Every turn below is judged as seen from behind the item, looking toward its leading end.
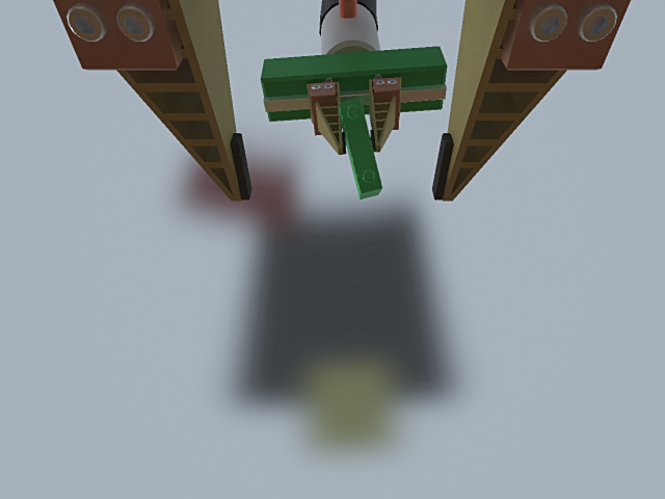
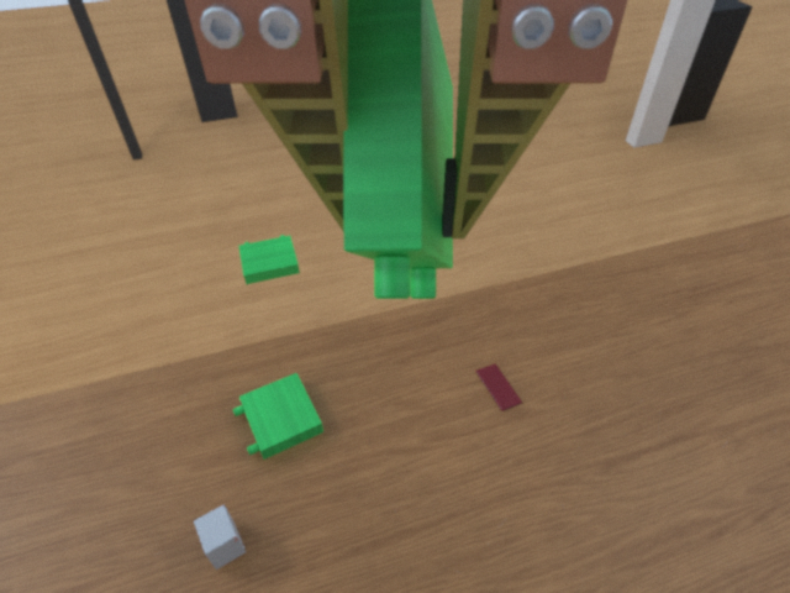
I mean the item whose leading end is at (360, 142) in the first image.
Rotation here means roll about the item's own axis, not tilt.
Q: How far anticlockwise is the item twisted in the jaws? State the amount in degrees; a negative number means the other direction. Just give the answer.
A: -10

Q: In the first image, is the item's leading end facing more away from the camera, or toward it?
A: toward

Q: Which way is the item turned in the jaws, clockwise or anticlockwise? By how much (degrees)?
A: 10° clockwise
